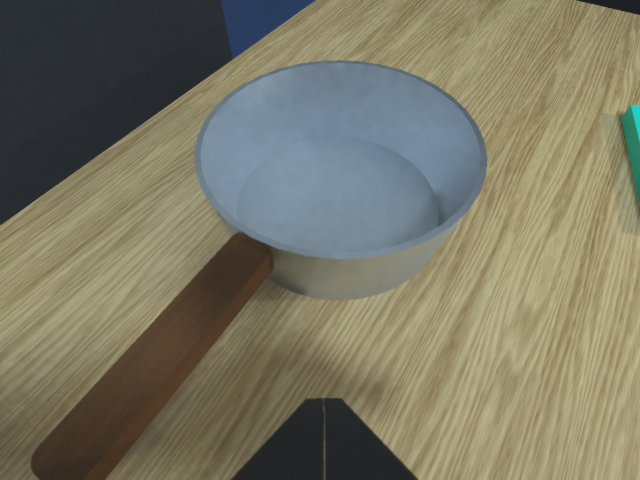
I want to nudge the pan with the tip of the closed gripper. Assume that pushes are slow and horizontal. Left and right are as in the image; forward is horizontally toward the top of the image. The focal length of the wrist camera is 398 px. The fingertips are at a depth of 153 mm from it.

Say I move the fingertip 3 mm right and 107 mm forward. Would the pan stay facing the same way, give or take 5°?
Yes.
